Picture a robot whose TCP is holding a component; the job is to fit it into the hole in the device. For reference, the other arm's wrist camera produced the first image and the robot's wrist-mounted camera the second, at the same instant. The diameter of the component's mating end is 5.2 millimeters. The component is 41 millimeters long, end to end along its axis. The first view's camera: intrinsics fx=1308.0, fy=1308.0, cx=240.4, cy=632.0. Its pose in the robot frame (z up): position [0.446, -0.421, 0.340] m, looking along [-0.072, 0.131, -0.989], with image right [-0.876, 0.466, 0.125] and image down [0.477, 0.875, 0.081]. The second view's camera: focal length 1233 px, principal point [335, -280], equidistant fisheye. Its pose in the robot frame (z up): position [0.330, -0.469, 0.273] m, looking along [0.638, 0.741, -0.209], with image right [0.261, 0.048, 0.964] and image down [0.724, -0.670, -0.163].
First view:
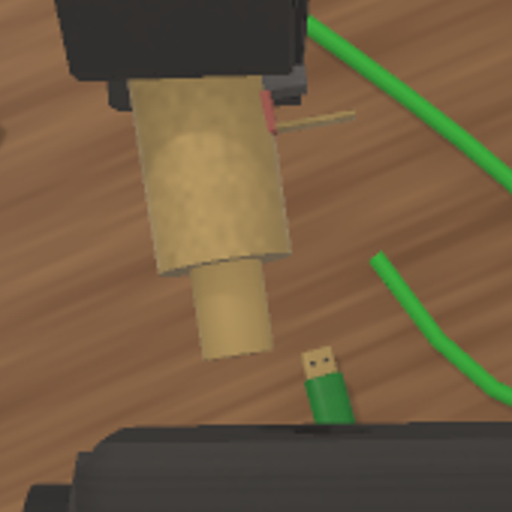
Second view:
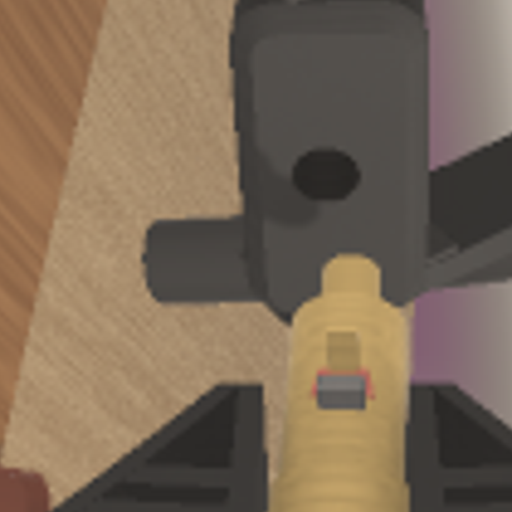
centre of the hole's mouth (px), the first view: [332, 430]
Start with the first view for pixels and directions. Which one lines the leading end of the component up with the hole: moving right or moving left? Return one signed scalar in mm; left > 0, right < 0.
-6.8
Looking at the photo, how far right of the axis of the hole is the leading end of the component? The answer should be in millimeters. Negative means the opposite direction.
-6.8
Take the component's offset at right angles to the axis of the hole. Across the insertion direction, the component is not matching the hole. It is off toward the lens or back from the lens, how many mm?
Toward the lens, 2.0 mm.
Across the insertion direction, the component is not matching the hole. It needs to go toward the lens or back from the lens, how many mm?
Back from the lens, 2.0 mm.
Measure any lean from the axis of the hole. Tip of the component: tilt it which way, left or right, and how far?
7.7° to the left
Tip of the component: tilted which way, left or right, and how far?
7.7° to the right
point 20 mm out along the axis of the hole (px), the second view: [323, 328]
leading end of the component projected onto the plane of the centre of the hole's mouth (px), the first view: [240, 434]
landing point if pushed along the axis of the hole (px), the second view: [351, 233]
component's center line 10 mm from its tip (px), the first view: [217, 212]
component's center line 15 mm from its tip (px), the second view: [344, 409]
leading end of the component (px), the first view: [238, 355]
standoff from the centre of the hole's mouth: 5.7 mm
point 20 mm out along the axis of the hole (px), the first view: [332, 144]
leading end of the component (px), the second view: [351, 273]
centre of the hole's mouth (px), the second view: [325, 176]
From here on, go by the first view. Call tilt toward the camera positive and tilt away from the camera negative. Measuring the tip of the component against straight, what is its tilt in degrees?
+3.0°
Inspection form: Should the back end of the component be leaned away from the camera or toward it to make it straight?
The back end should be leaned 3.0° toward the camera.
